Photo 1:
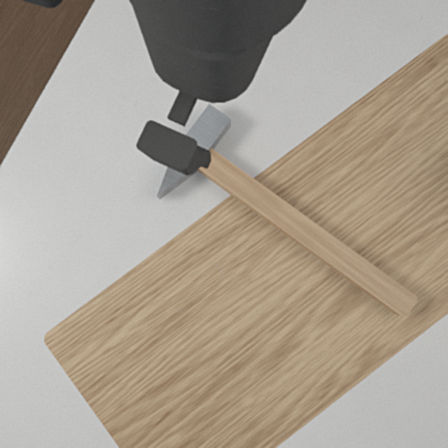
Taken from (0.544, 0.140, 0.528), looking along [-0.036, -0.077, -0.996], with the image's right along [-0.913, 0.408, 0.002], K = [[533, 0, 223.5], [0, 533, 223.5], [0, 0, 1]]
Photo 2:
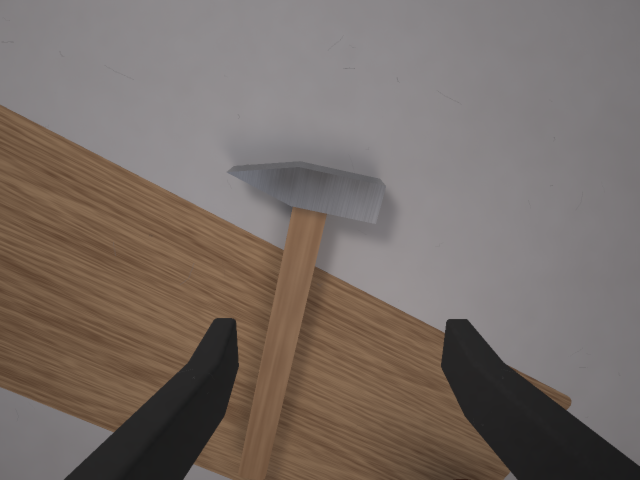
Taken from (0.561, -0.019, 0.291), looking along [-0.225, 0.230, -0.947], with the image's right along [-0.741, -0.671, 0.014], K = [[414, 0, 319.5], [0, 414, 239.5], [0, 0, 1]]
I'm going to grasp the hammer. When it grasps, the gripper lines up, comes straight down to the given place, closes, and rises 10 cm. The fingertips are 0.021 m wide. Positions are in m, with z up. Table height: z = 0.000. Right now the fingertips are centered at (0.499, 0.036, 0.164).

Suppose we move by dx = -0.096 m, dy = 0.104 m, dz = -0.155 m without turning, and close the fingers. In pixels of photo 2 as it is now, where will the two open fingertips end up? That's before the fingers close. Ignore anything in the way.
(283, 388) and (372, 388)

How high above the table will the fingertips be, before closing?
0.009 m

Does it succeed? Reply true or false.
false

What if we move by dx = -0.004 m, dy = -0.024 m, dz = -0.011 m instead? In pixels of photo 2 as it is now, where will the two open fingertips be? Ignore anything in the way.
(293, 291) and (491, 292)

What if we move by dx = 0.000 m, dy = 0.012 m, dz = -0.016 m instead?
(225, 340) and (409, 341)

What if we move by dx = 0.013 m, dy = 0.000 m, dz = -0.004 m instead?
(211, 317) and (417, 318)

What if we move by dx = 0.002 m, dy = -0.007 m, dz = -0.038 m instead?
(259, 283) and (427, 284)

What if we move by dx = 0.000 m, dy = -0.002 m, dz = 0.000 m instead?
(241, 339) and (448, 340)

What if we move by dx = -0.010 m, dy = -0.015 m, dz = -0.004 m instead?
(287, 327) and (488, 328)

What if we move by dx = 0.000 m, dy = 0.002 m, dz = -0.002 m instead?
(235, 344) and (438, 345)

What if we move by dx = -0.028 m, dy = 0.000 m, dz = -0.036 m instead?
(299, 334) and (461, 335)
